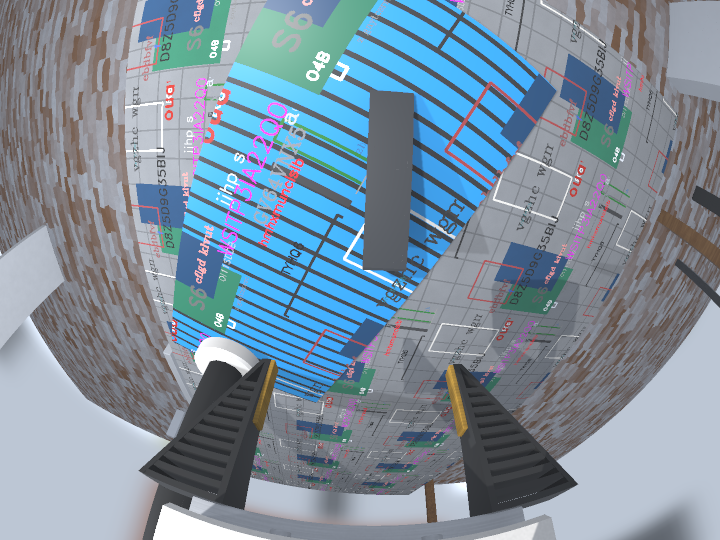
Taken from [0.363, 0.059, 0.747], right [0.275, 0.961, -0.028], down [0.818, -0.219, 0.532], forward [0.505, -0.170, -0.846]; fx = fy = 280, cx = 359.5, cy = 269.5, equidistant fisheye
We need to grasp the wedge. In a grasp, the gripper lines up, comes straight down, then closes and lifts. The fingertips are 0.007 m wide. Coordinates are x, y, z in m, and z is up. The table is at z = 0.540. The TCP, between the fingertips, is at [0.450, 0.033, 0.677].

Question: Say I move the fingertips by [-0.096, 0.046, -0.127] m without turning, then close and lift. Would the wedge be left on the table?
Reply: Yes.

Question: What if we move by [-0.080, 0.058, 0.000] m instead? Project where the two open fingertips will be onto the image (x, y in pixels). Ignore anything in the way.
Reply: [357, 101] and [594, 143]

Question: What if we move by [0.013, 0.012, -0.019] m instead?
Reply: [320, 349] and [464, 350]
